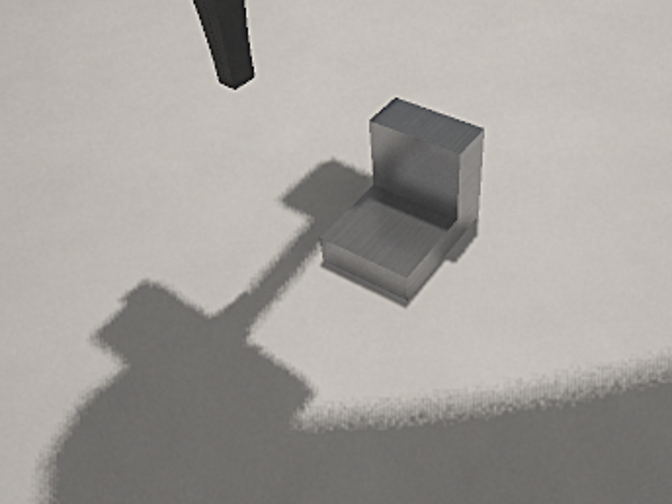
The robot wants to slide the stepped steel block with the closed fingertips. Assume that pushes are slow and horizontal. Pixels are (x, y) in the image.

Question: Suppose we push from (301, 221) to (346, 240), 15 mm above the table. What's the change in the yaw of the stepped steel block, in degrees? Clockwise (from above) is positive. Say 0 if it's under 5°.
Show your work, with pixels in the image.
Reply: In the image, it goes mostly right.
The center of mass is at (413, 195). Projected to the push's height, it's at (413, 205).
The push's line passes below the center of mass.
Pushing right, below the center of mass, turns it counterclockwise.
Answer: -17
